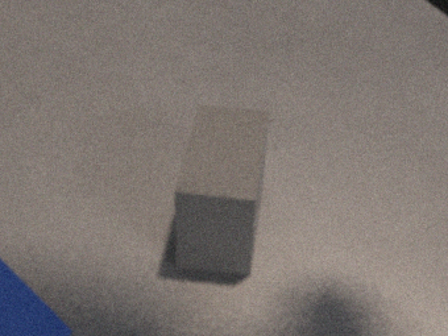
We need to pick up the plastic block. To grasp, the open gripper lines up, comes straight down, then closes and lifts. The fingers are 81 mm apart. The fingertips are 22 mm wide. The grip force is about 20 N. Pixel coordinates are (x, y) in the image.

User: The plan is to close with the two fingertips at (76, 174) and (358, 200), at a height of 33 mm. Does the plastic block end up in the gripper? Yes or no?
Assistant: No
